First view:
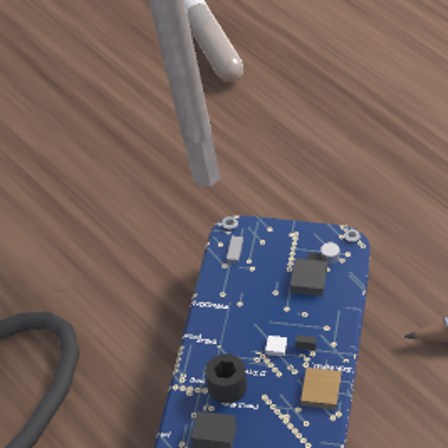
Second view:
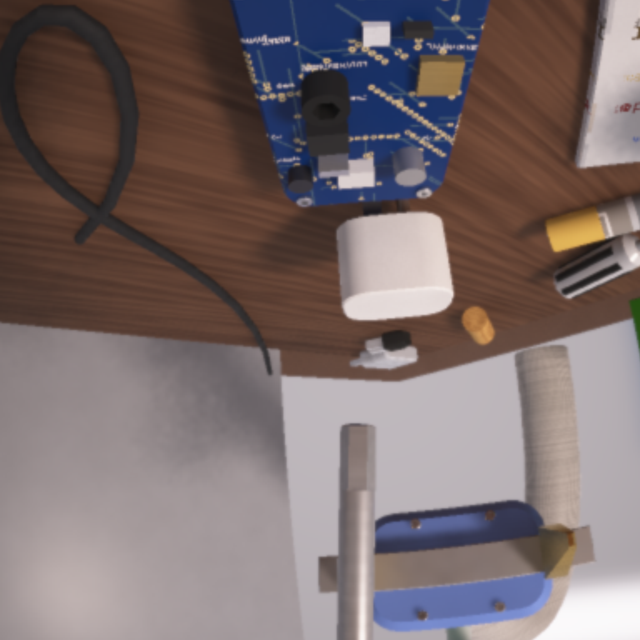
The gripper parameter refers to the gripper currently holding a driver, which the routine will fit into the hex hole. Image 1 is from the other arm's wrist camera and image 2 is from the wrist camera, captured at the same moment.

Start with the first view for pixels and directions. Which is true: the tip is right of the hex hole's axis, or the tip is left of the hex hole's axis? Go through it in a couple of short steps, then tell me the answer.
Tip at [206, 179], hex hole at [225, 369]
Gap along the axis ≈ 60.3 mm
Pushed straight in, it lands at [230, 370]
Its miss has a component of 5.6 px right
Scale that way ≈ 4.12 px/mm
Offset = 5.6 / 4.12 = 1.4 mm
=> Right

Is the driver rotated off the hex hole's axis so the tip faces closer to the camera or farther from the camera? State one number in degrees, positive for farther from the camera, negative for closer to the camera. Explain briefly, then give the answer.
Tip at [206, 179]
30 mm back along its center line: [172, 27]
If it were straight, that would be at [188, 34]
The difference has a component of 9.5 px farther from the camera
At about 3.89 px/mm, that's 9.5 / 3.89 = 2.4 mm
Its tail end leans asin(2.4 / 30) = 5° that way, so its tip points closer to the camera
=> -5

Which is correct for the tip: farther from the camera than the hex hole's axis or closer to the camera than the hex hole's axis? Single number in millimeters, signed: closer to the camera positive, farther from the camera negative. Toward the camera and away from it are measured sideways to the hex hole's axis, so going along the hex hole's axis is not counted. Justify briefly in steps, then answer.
The first view: tip at [206, 179], hex hole at [225, 369]
The second view: tip at [358, 425], hex hole at [326, 111]
Let g be the gap along the axis, d the offset away from the first view's camera, and s the offset to the right in the first view
s ≈ 1.4 mm
In the first view it looks 35.7 mm out along the axis: 0.6 g + 0.8 d = 35.7
In the second view it looks 45.0 mm out along the axis: 0.75 g - 0.63 d - 0.2 s = 45.0
Solving: g = 60.0 mm, d = -0.4 mm
=> 0.4

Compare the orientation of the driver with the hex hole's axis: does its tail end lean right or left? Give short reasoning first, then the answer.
Tip at [206, 179]
30 mm back along its center line: [172, 27]
If it were straight, that would be at [188, 34]
The difference has a component of 15.3 px left
At about 6.24 px/mm, that's 15.3 / 6.24 = 2.5 mm
Its tail end leans asin(2.5 / 30) = 5° that way, so its tip points right
=> Left

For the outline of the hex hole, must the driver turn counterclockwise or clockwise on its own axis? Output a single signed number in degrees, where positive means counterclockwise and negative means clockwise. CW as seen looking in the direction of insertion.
1

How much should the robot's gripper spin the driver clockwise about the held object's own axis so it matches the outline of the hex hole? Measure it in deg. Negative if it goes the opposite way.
-1

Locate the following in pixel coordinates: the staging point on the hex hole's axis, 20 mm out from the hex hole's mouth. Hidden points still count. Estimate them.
[217, 316]

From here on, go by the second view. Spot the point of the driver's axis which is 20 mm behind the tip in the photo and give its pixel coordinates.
[356, 555]

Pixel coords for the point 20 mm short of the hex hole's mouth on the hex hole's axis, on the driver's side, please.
[331, 194]

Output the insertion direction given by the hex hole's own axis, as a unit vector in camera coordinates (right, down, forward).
[-0.09, -0.97, 0.22]

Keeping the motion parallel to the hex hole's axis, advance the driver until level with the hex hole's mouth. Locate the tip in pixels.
[333, 111]
